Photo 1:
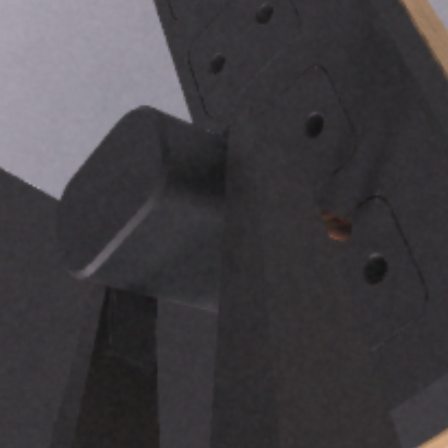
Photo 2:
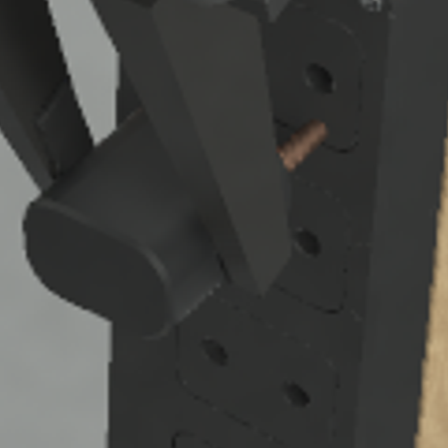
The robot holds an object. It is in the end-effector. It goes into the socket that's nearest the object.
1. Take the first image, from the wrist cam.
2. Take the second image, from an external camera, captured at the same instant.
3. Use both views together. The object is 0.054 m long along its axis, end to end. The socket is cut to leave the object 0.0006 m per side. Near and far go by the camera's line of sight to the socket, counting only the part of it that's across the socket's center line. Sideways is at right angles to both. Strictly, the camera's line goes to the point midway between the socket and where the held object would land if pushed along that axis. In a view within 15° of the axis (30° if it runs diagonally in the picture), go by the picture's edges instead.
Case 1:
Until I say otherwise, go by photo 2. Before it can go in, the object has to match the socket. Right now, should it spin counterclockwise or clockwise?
clockwise
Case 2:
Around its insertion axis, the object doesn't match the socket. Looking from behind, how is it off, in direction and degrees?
Counter-clockwise by 3.1°
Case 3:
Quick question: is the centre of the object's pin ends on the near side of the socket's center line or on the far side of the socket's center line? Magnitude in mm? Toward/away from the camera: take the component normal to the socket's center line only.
Far side, 7.4 mm
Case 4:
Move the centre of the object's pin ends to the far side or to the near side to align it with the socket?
Near side
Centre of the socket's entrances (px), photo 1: (341, 295)
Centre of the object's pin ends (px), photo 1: (314, 259)
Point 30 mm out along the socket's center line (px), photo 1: (234, 264)
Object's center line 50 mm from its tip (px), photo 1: (121, 196)
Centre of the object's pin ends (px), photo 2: (274, 108)
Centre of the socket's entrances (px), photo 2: (273, 57)
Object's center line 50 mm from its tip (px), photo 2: (106, 260)
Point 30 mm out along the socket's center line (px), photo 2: (174, 145)
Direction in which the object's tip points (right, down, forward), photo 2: [0.62, -0.50, 0.61]
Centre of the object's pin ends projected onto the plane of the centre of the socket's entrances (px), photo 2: (280, 103)
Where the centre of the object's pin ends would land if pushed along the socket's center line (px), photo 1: (320, 261)
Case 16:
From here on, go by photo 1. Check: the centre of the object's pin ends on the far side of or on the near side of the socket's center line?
Far side
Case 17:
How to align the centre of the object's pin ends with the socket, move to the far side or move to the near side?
Near side
